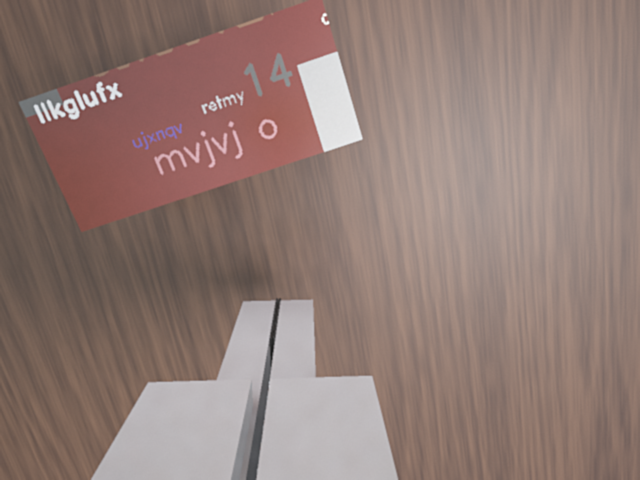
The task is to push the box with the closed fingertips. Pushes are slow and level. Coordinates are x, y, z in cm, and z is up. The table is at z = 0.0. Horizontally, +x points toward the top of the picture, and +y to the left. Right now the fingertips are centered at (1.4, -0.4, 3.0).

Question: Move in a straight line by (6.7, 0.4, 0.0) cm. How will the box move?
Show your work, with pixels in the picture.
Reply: The push goes from (279, 317) to (257, 95).
In the picture, it goes mostly up.
The center of mass is at (214, 122). Projected to the push's height, it's at (209, 122).
The push's line passes right of the center of mass.
Pushing up, right of the center of mass, turns it counterclockwise.
Answer: It slides, and turns counterclockwise by about 30° (seen from above).

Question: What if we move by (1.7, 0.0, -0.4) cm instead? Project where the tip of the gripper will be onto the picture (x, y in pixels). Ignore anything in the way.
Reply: (278, 262)

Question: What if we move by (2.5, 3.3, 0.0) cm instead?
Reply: (166, 243)

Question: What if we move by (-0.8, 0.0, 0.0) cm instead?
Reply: (280, 339)
